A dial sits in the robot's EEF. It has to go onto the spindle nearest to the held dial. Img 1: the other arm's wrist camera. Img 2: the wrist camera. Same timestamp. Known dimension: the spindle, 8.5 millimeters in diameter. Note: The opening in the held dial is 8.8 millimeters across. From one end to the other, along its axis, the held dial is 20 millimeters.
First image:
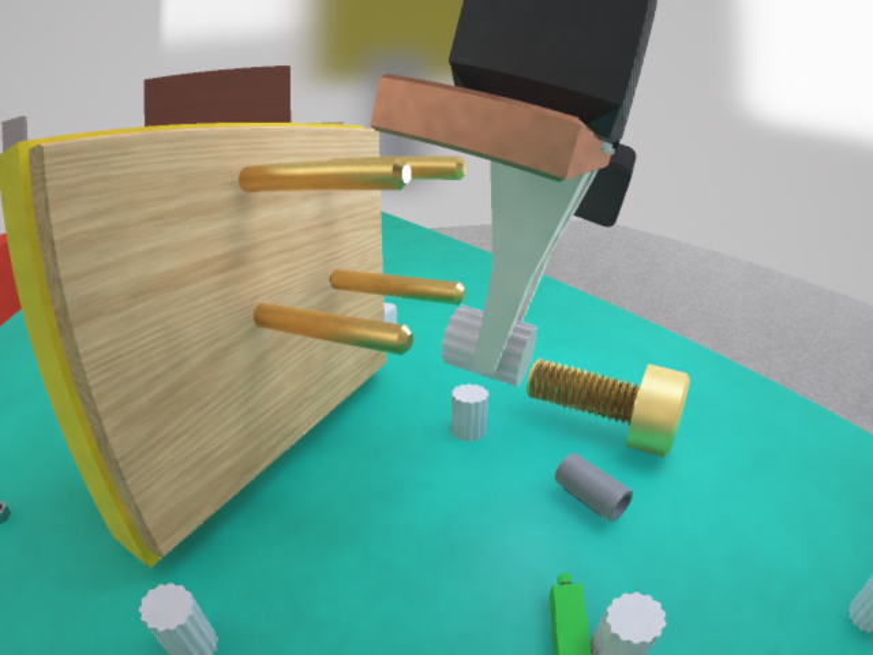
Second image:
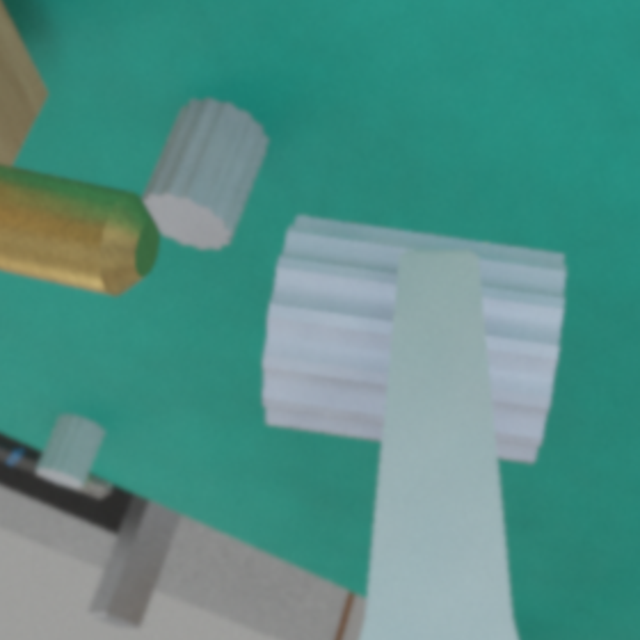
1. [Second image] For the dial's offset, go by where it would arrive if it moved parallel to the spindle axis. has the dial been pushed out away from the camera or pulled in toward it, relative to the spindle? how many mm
pulled in toward the camera, 2.3 mm
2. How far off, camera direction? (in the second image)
2.3 mm too close to the camera.
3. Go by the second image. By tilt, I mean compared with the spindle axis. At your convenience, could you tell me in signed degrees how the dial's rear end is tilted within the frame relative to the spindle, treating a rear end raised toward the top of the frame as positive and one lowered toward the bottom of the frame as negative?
+4°
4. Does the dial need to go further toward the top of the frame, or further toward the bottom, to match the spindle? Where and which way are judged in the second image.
Further toward the top
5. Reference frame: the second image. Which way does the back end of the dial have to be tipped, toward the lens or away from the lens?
Toward the lens
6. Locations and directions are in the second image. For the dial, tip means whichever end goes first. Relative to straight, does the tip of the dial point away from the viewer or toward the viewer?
toward
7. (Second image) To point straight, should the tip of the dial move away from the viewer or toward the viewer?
away
